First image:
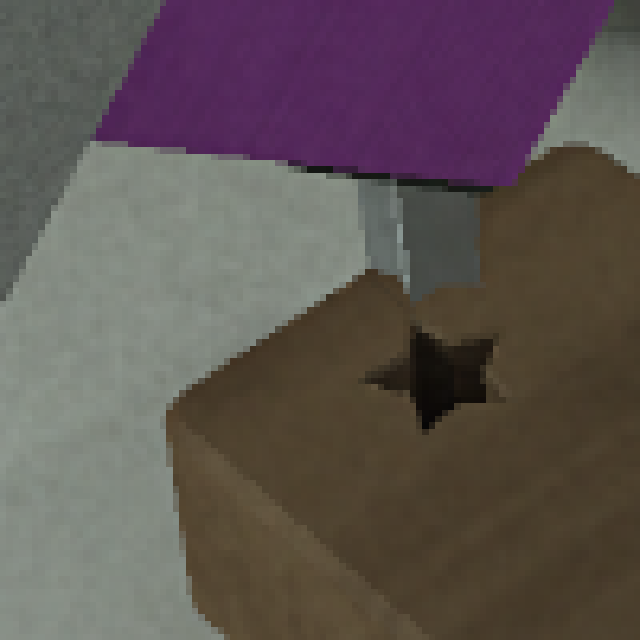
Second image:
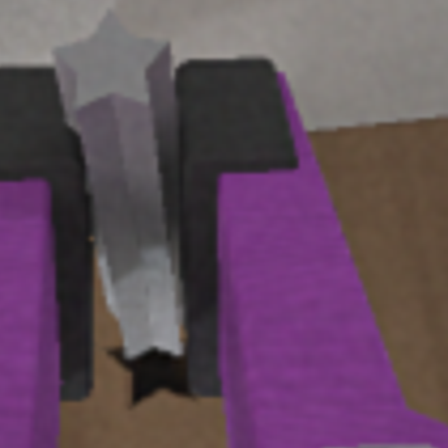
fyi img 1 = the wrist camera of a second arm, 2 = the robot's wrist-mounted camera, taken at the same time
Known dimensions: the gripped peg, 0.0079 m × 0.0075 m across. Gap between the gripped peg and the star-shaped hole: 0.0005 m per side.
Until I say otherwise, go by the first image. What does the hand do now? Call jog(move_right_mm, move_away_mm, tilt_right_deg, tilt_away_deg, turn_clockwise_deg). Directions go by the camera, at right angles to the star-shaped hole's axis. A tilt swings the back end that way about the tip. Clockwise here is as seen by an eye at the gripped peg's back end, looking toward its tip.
jog(0.2, -0.2, 1, -1, -4)
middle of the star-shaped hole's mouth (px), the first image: [442, 371]
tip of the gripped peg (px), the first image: [430, 262]
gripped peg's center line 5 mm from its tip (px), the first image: [423, 207]
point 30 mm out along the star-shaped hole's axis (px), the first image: [414, 43]
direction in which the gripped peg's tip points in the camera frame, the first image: [0.10, 0.79, 0.60]
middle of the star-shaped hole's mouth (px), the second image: [158, 359]
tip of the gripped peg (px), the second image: [153, 321]
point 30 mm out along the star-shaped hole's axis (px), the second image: [150, 234]
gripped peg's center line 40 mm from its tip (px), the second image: [121, 125]
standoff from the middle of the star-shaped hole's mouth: 10.3 mm
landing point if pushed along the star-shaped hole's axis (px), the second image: [155, 360]
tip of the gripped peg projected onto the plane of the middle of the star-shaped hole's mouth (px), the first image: [439, 369]
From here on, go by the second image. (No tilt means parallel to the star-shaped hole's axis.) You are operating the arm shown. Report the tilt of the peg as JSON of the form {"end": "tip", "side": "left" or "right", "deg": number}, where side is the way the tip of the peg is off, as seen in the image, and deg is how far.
{"end": "tip", "side": "right", "deg": 2}
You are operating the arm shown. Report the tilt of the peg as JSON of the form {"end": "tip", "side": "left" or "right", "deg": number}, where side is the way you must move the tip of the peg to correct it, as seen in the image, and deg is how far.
{"end": "tip", "side": "left", "deg": 2}
